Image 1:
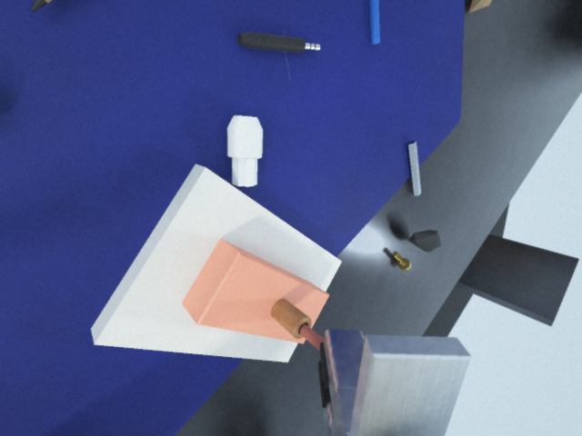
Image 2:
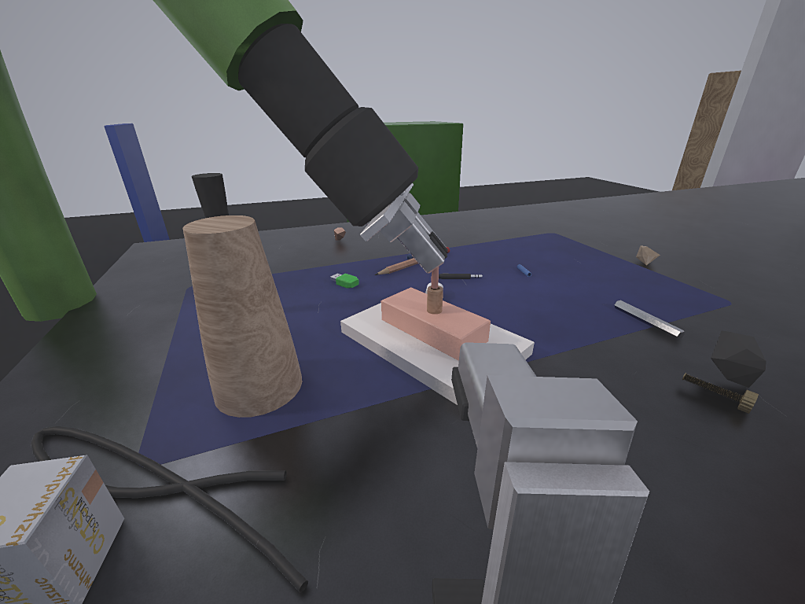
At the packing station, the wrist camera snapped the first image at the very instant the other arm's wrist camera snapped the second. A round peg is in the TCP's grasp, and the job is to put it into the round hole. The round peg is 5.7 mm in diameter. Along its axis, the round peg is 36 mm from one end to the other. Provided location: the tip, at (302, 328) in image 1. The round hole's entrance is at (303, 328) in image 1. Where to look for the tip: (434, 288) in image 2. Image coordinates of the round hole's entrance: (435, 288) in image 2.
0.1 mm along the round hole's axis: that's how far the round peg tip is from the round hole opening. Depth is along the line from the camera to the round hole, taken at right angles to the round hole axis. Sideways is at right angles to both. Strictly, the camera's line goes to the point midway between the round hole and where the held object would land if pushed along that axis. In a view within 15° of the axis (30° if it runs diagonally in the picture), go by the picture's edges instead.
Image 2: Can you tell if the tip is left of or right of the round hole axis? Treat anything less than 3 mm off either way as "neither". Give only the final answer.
neither
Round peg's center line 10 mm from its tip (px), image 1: (316, 340)
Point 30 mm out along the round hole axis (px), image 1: (348, 365)
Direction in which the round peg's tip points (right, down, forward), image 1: [-0.65, -0.28, 0.71]
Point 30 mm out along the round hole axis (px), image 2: (436, 253)
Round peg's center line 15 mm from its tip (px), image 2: (435, 270)
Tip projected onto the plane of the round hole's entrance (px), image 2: (434, 288)
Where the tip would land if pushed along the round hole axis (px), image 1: (302, 328)
